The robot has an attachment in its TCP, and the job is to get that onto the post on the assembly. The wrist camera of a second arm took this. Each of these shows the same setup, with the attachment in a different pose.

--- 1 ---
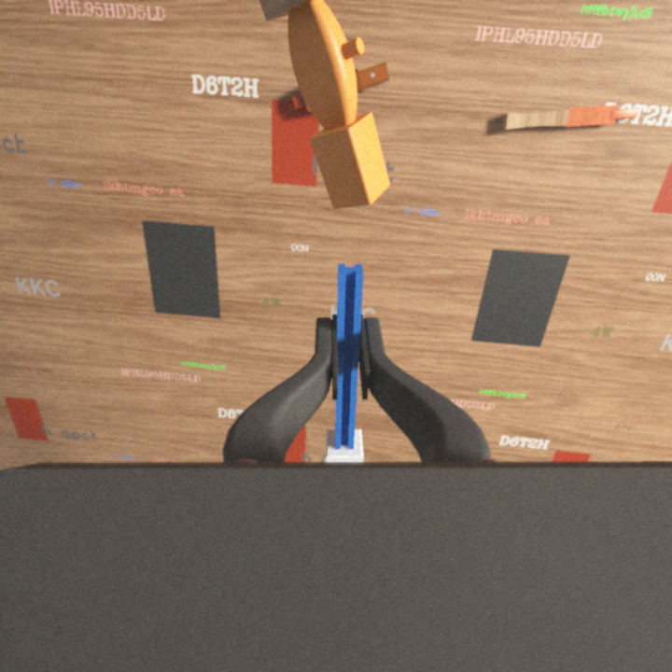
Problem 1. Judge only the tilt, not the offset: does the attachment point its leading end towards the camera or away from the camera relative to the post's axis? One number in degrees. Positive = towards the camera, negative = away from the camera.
-4
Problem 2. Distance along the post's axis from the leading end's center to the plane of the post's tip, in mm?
17.5 mm

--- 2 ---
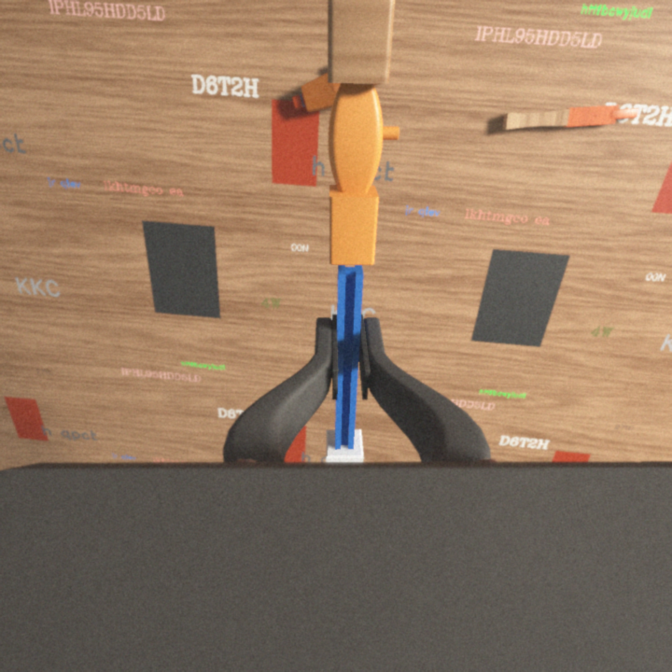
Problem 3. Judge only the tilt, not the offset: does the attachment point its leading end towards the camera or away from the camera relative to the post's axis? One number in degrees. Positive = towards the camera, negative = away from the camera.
0
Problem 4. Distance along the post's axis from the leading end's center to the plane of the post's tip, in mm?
3.4 mm

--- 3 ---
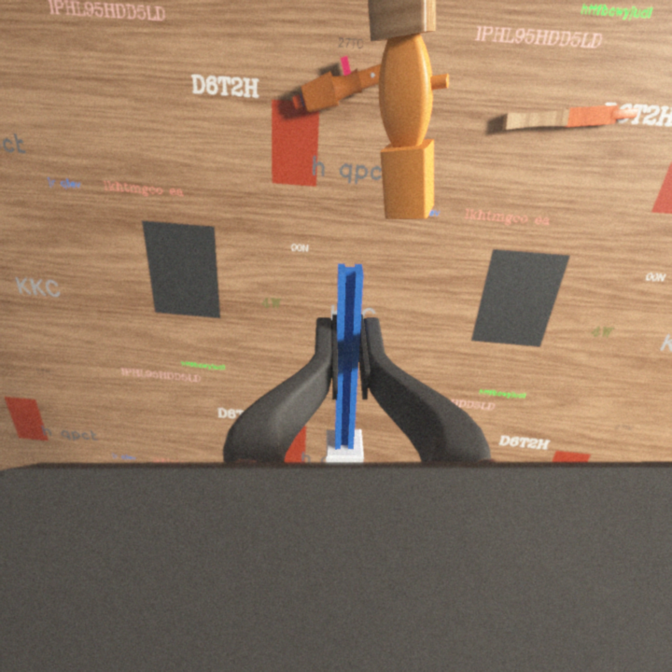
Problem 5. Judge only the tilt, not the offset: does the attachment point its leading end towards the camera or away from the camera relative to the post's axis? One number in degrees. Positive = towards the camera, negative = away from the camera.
-2
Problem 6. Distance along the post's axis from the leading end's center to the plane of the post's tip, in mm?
11.9 mm

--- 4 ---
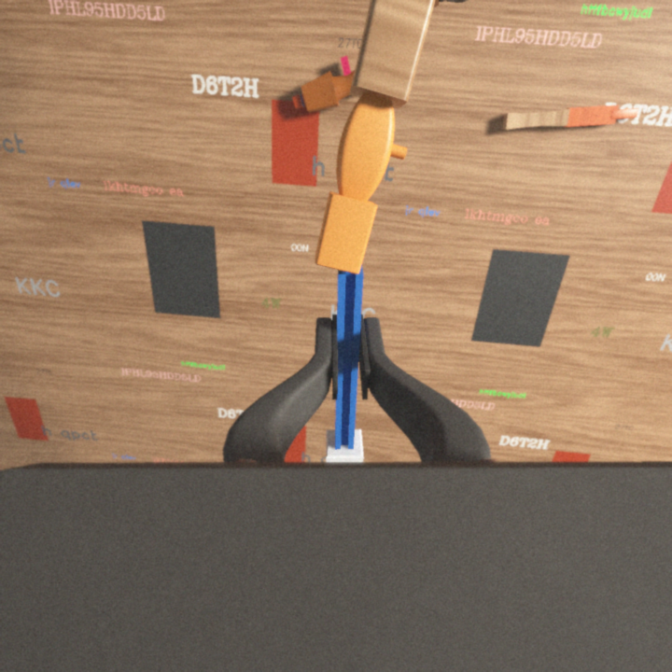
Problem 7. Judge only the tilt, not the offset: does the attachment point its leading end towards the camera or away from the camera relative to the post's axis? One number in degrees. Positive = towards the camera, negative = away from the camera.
12
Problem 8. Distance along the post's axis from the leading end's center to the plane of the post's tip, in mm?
2.3 mm

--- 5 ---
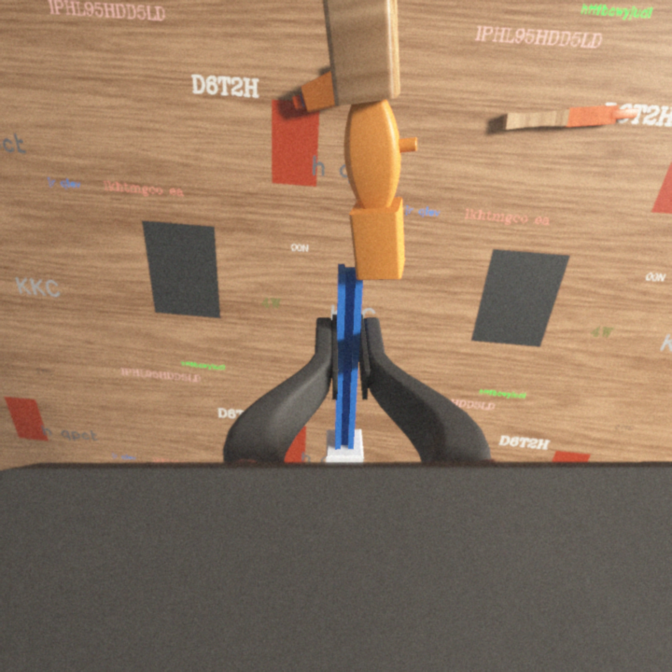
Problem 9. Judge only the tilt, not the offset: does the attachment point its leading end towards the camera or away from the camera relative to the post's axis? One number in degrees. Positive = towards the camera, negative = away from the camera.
-1
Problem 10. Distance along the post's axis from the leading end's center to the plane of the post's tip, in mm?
1.1 mm

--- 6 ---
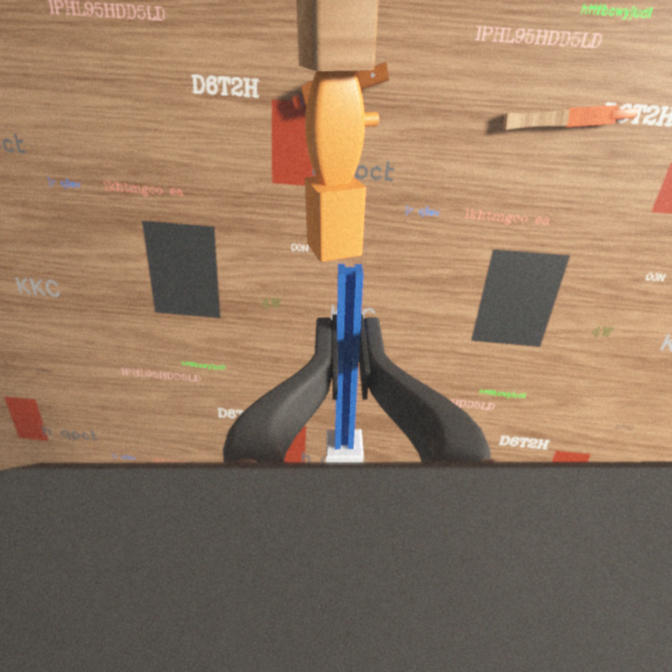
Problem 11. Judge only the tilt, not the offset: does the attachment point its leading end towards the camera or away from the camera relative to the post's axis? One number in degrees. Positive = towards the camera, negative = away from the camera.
-4
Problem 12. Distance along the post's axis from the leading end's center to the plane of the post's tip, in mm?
5.9 mm

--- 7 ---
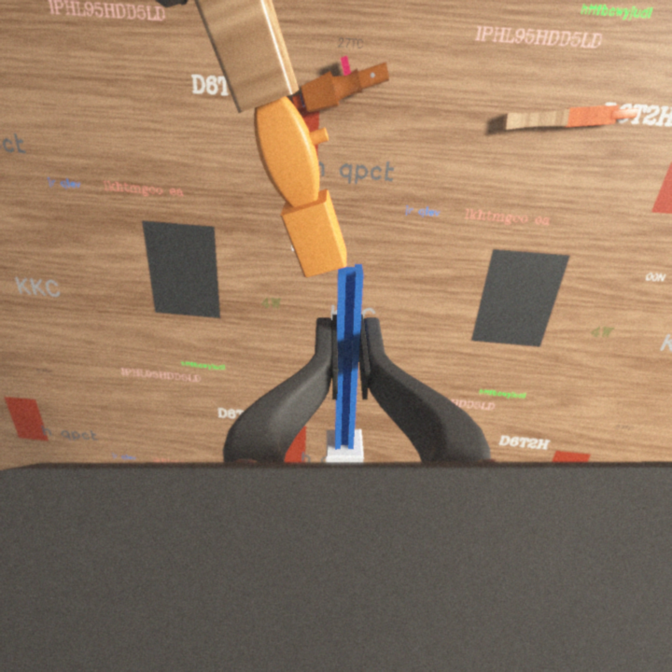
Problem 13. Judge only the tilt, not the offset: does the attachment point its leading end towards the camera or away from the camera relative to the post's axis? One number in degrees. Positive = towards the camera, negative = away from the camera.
-2
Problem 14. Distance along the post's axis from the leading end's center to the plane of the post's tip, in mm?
1.8 mm

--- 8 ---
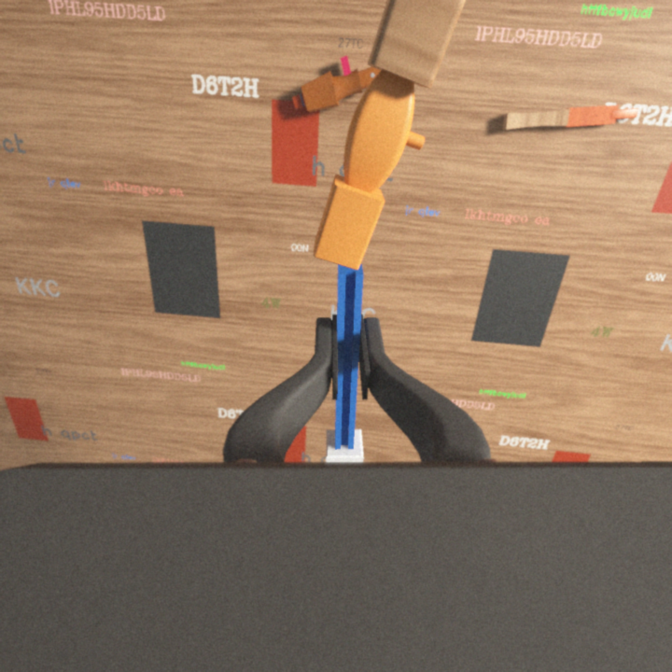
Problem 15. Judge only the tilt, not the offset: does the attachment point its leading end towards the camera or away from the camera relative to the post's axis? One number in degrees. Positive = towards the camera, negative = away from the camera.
1
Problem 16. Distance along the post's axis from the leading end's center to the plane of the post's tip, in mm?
6.4 mm
